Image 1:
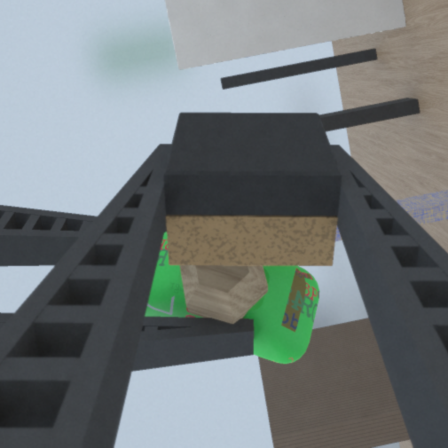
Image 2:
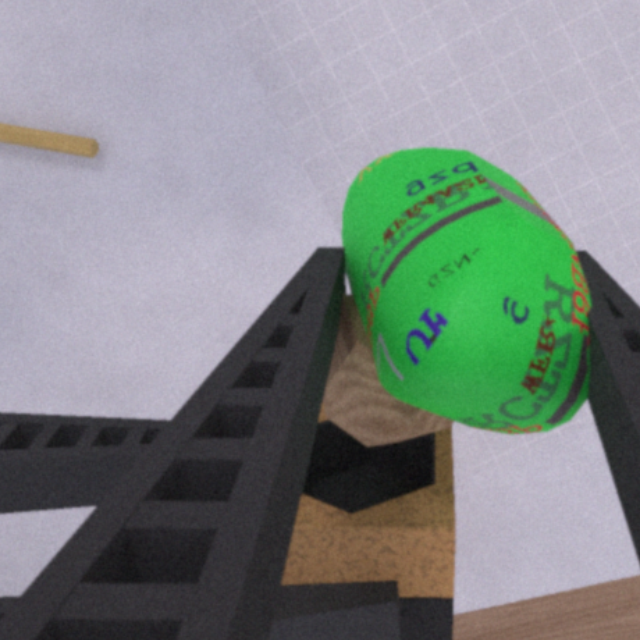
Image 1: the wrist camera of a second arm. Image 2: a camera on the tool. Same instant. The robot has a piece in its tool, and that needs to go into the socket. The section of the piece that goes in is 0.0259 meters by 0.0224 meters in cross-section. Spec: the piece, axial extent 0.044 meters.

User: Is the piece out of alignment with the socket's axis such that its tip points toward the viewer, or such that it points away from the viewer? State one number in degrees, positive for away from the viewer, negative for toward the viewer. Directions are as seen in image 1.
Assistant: -32.8
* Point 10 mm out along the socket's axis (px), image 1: [248, 256]
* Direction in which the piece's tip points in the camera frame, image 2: [-0.56, 0.80, 0.24]
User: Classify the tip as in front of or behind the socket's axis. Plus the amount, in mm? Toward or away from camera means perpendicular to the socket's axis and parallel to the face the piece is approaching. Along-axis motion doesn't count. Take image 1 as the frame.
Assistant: Behind, 1 mm
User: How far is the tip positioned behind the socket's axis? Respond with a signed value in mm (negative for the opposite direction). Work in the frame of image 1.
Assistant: 1
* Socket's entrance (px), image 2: [359, 455]
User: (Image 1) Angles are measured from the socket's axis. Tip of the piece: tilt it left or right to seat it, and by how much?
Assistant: Right by 1.7°
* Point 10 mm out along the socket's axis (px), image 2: [358, 405]
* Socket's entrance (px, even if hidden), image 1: [249, 224]
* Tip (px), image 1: [221, 264]
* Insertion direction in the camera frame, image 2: [-0.02, 0.94, 0.33]
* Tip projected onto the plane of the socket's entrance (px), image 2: [359, 481]
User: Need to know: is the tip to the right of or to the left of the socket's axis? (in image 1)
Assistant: Left
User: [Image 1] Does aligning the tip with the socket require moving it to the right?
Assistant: Yes
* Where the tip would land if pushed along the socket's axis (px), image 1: [221, 223]
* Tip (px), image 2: [358, 414]
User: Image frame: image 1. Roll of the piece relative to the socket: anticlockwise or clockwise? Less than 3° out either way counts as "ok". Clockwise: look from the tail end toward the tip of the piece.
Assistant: Anticlockwise
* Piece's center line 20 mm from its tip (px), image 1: [224, 286]
